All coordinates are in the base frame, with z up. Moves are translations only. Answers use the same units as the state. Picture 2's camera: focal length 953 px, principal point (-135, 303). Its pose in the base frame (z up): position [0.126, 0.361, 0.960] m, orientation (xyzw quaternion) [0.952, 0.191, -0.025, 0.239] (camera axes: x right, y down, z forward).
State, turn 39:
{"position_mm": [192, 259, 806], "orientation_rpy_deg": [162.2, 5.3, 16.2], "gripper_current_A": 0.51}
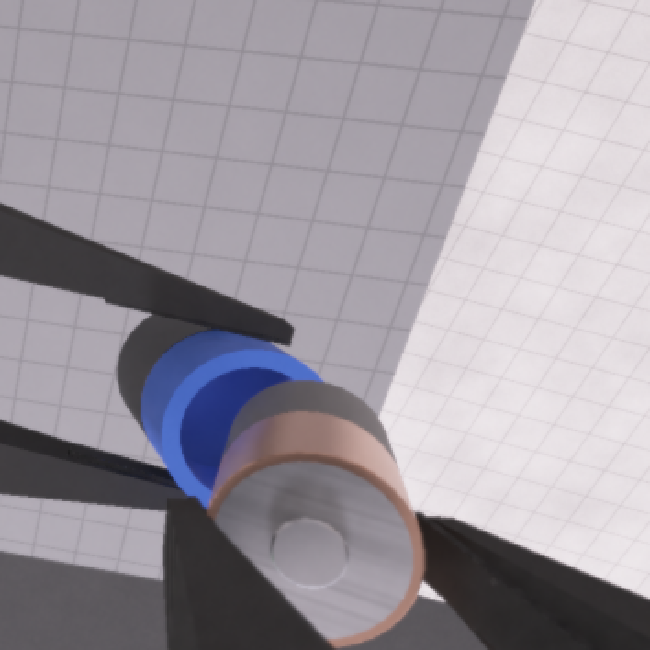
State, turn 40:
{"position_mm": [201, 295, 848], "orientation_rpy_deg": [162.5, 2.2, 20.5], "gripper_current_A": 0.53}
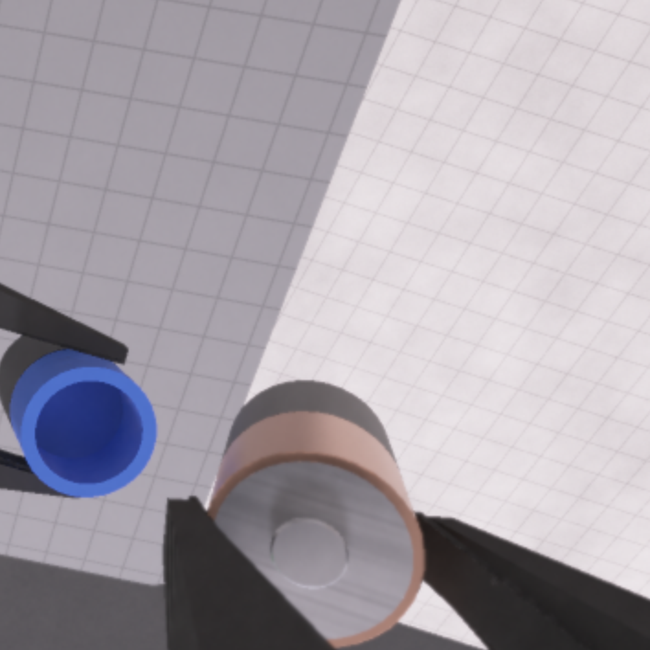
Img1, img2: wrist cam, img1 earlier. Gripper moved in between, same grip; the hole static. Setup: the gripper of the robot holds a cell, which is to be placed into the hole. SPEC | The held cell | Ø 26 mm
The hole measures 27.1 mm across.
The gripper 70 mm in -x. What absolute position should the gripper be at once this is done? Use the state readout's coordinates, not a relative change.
[131, 295, 848]
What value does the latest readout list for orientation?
[162.5, 2.2, 20.5]
